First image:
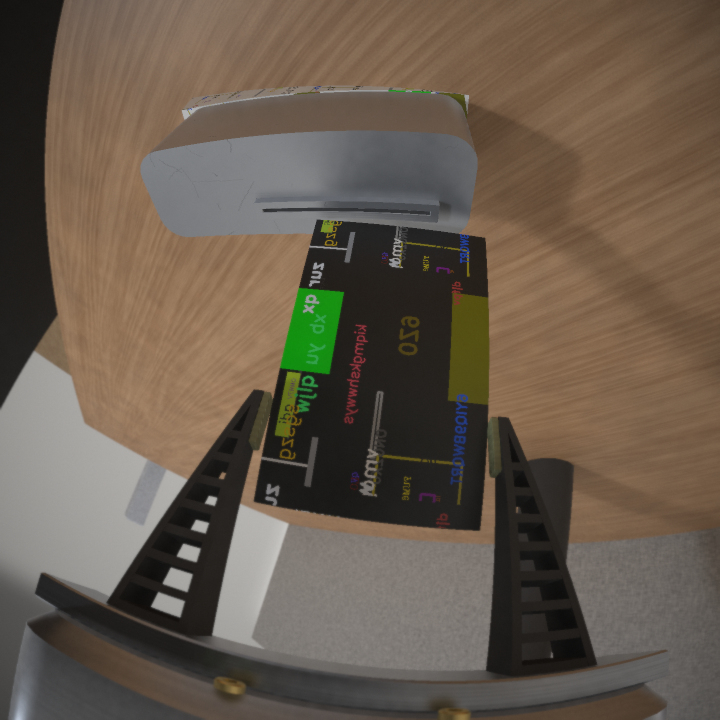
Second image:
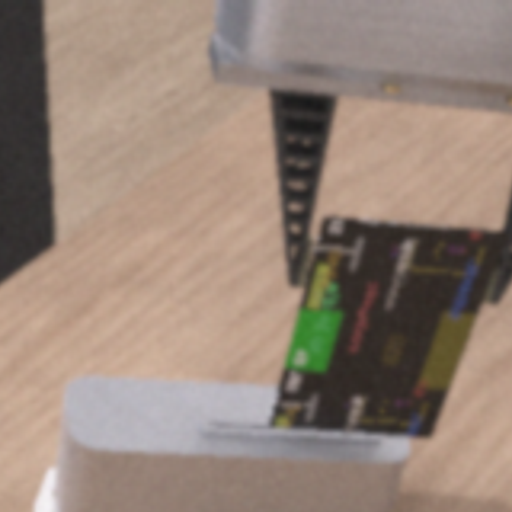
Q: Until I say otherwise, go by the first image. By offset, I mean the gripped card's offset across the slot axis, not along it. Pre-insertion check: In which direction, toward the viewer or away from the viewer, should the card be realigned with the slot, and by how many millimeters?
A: Toward the viewer, 1.1 mm

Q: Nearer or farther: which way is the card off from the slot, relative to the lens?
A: Farther

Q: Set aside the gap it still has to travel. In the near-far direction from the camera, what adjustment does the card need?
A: Move it nearer the camera.

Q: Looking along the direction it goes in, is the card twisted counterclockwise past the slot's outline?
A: No.

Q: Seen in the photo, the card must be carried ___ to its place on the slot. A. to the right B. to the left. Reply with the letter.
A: B

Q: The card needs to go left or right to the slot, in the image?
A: Left

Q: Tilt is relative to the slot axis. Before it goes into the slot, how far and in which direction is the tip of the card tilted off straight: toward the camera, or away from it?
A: 11° toward the camera
